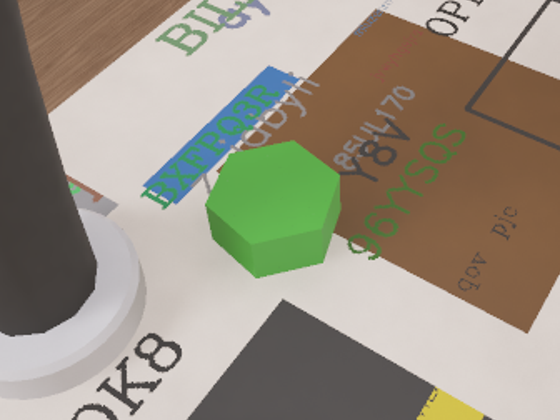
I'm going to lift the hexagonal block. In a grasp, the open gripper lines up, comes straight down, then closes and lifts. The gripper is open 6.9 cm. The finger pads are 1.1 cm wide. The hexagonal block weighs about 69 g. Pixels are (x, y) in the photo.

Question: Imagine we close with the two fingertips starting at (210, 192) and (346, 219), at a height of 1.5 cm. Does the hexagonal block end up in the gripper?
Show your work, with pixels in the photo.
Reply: Way in: clear.
The fingers overlap it by 1.2 cm from their tips.
Width at the pads: 5.5 cm
Once gripped, the pads press on it head-on.
Weight: about 69 g
Center of mass: (275, 207), 0.0 cm horizontally from the middle of where it's gripped
The pads can hold that.
Answer: Yes
